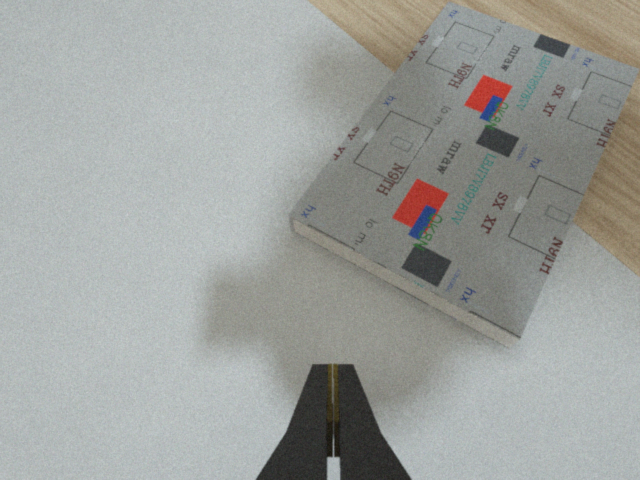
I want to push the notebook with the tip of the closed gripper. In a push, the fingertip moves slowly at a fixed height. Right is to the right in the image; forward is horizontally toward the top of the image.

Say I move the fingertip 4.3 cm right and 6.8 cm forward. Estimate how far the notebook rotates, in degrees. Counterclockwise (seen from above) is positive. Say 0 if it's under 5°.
0

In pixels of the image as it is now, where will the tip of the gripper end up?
(448, 187)

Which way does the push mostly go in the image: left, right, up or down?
up

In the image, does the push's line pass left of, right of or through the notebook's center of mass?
Through it
